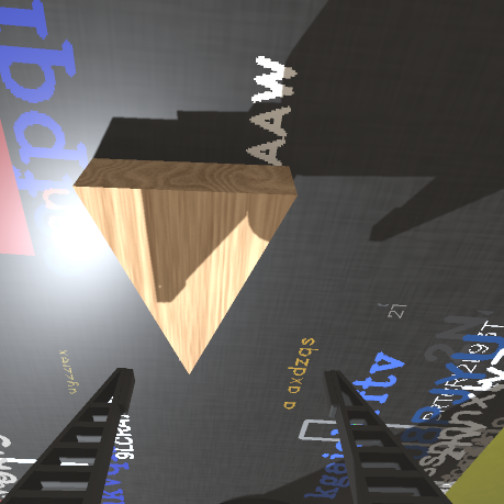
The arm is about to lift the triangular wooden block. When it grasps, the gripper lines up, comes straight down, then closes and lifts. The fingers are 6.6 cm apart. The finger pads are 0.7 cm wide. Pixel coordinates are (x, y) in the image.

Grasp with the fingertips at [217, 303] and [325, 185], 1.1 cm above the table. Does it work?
No
